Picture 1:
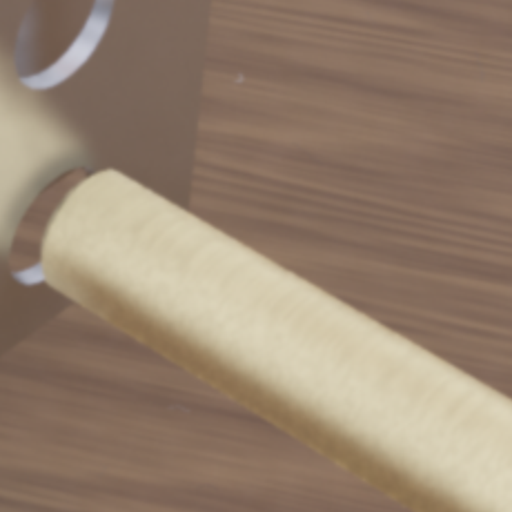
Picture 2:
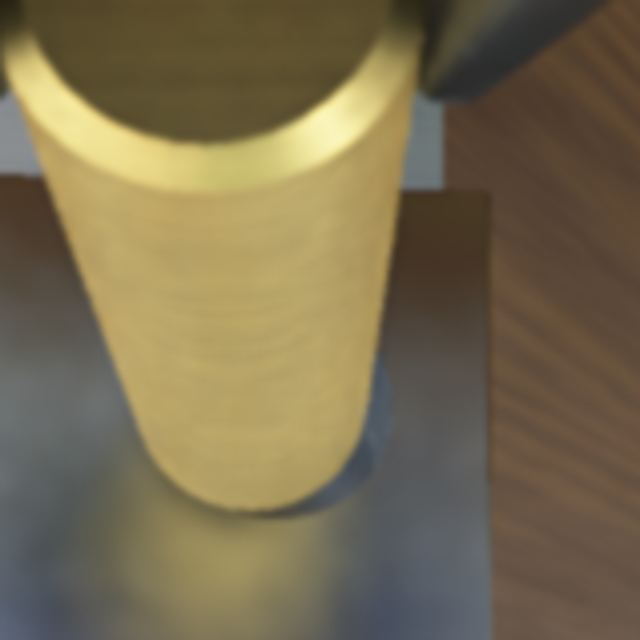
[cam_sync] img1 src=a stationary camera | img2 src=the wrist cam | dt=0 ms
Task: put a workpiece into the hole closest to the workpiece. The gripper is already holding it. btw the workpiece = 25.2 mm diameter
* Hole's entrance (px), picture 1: [55, 225]
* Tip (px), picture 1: [77, 225]
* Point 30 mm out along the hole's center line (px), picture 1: [173, 305]
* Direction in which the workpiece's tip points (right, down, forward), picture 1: [-0.75, -0.47, 0.46]
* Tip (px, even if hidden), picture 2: [251, 398]
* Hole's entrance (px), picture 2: [277, 404]
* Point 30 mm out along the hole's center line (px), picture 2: [286, 332]
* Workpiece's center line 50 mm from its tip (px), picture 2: [238, 277]
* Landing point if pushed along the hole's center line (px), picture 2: [250, 404]
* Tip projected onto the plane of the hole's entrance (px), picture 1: [66, 217]
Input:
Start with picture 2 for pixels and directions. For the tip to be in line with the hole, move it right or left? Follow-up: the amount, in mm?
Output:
Right, 3.0 mm
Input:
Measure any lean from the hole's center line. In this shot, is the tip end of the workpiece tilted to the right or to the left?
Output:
It's tilted to the right.
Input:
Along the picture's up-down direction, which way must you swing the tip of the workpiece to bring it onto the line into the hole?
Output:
Downward
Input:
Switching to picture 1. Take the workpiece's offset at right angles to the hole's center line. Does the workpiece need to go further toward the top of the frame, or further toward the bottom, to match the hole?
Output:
Further toward the bottom
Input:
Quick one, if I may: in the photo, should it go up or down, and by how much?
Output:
Down, 2.4 mm
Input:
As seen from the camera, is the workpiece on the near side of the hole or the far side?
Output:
far
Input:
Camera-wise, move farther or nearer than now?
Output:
Nearer
